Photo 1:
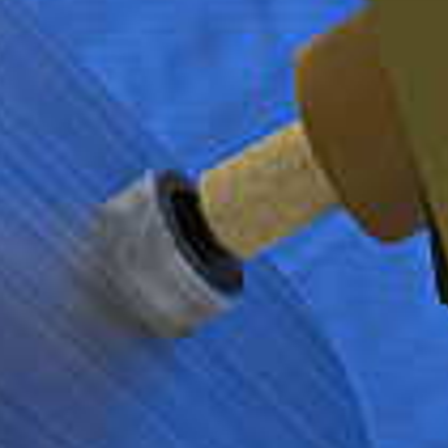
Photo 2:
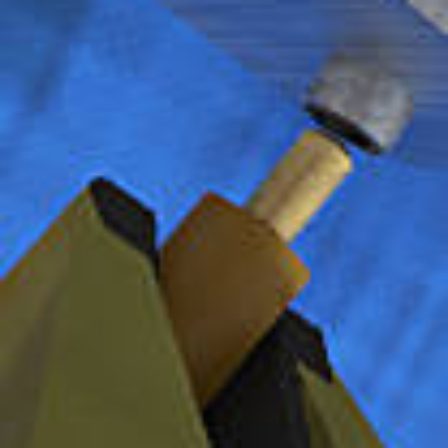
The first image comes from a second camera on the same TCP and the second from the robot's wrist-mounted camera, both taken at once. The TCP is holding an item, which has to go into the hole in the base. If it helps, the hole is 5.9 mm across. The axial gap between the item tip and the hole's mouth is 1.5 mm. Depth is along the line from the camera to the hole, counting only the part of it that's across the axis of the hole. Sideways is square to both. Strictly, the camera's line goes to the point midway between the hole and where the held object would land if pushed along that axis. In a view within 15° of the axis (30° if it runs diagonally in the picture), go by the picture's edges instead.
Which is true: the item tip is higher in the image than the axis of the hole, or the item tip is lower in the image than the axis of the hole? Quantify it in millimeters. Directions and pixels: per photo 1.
0.1 mm higher

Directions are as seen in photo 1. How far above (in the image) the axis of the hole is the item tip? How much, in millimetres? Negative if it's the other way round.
+0.1

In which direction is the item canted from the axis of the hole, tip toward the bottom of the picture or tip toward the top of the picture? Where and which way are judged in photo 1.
up

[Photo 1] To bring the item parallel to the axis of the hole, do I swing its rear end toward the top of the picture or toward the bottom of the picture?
up
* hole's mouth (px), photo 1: (201, 233)
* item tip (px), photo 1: (217, 221)
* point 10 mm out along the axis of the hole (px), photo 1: (323, 151)
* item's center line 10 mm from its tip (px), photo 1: (341, 152)
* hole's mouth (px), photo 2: (343, 129)
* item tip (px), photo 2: (334, 142)
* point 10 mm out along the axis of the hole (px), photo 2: (283, 222)
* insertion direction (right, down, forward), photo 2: [0.54, -0.83, 0.11]
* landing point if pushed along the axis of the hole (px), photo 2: (343, 128)
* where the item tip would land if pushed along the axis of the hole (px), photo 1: (200, 232)
